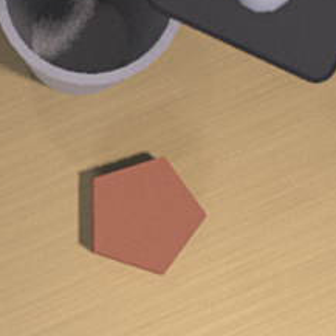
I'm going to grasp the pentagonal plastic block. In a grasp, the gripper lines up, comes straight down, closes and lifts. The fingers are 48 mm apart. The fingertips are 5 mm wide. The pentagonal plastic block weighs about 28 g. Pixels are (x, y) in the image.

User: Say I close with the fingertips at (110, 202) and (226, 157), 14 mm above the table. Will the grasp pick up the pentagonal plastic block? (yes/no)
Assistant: no
